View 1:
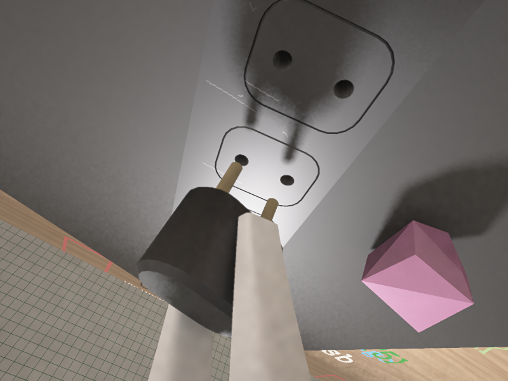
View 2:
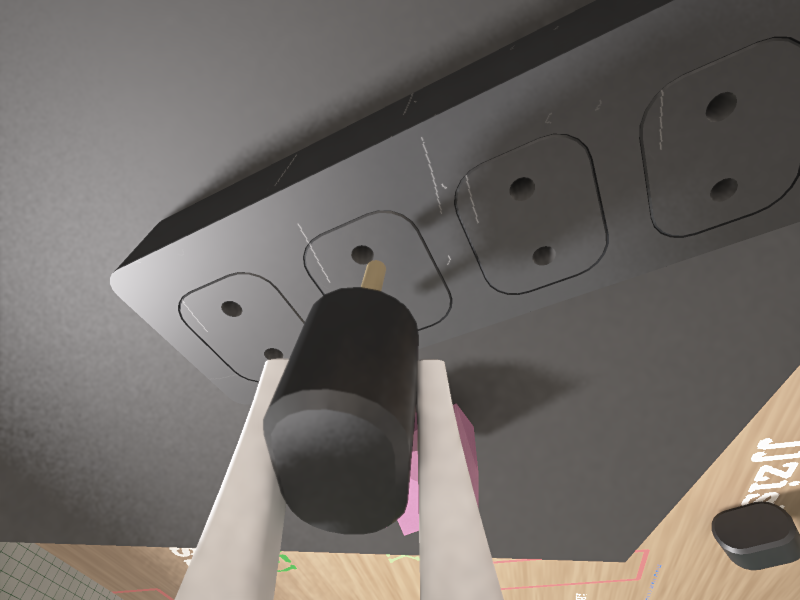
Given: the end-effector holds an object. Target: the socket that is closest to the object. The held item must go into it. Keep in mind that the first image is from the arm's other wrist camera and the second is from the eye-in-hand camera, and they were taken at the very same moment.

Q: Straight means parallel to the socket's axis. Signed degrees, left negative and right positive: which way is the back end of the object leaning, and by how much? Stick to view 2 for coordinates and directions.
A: -5°

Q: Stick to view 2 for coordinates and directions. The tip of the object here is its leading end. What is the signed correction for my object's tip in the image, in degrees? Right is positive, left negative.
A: -5°

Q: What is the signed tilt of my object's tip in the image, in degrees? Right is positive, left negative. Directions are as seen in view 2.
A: 5°

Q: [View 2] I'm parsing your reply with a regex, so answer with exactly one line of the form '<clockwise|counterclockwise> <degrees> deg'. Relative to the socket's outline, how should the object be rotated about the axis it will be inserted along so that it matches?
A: counterclockwise 25 deg

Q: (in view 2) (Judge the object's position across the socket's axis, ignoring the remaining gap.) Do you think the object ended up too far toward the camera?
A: Yes

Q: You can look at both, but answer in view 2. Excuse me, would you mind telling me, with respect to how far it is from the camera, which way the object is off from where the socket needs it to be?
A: Too near the camera

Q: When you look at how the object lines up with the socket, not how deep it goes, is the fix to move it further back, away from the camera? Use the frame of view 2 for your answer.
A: Yes

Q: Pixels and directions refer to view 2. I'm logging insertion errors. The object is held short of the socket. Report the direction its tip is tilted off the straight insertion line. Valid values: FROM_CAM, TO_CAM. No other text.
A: FROM_CAM
